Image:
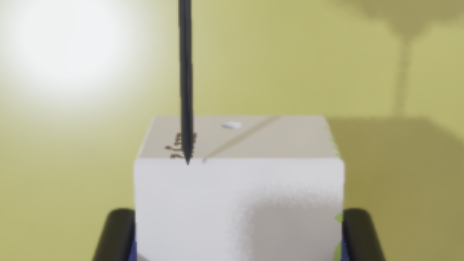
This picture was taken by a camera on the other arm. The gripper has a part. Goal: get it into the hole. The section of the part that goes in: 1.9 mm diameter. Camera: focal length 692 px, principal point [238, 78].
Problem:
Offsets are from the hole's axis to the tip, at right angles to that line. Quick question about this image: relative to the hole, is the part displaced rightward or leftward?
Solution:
It's displaced leftward.
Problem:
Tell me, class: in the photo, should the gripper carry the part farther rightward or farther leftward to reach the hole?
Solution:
It should carry it farther rightward.
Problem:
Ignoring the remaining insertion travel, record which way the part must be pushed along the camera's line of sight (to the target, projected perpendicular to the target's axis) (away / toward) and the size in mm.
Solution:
Away, 21.1 mm
